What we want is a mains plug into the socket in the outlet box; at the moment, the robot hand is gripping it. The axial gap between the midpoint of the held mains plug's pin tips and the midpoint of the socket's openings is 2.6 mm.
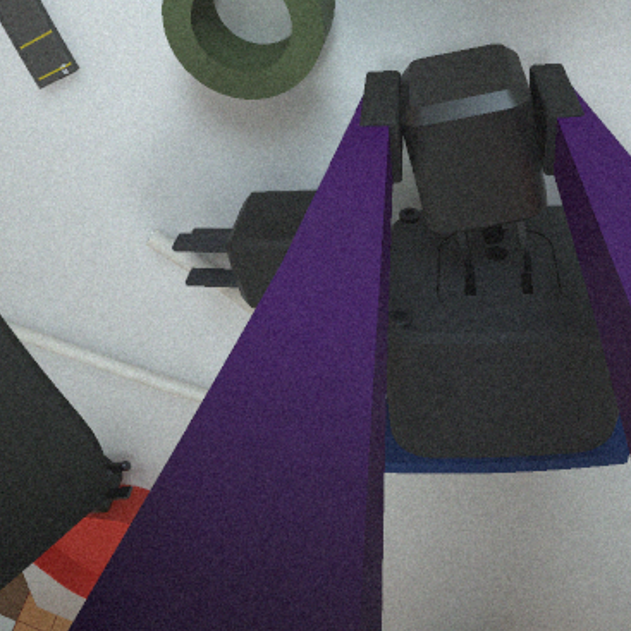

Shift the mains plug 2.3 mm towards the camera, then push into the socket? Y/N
No. Swing the mains plug's rear end 10 degrees right, pivoting on its tip. Twist it 3 degrees clockwise, as seen from its rear end. Then make that move, and guide it straight in.
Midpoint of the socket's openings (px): (497, 269)
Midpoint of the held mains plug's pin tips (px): (497, 254)
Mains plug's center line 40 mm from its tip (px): (466, 108)
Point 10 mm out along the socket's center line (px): (498, 236)
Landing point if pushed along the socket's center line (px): (496, 263)
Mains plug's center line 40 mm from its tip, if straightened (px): (500, 104)
